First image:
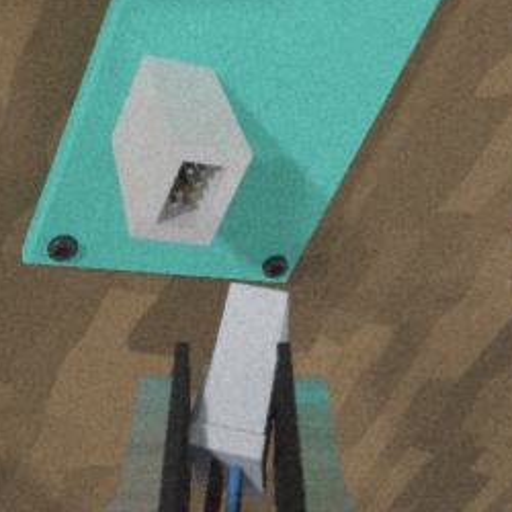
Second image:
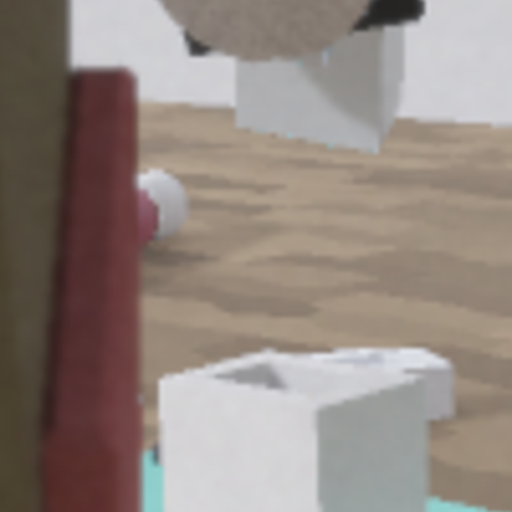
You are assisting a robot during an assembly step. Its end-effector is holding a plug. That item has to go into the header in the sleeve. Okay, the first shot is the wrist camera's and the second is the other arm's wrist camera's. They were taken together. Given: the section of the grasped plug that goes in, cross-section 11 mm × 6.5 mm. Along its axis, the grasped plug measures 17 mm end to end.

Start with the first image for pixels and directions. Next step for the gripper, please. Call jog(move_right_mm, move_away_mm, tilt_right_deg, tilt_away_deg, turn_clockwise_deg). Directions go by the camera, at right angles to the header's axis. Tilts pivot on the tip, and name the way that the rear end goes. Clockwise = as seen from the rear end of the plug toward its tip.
jog(-3.6, -2.4, 30, -7, 26)
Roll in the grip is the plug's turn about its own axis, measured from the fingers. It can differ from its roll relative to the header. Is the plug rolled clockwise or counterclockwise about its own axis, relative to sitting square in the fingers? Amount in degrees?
Counterclockwise, 2.9°
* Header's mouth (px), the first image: (191, 196)
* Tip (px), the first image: (260, 309)
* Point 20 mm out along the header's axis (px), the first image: (229, 314)
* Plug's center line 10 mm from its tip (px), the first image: (242, 398)
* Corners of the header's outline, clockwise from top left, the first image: (182, 160), (228, 167), (199, 229), (154, 225)
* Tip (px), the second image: (319, 117)
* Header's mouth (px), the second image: (290, 378)
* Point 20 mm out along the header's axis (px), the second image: (279, 112)
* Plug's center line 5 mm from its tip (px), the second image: (320, 61)
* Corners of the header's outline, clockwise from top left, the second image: (206, 377), (268, 360), (375, 379), (313, 396)
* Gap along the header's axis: 19.1 mm
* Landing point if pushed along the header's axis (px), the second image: (327, 367)
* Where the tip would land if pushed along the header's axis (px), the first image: (220, 199)
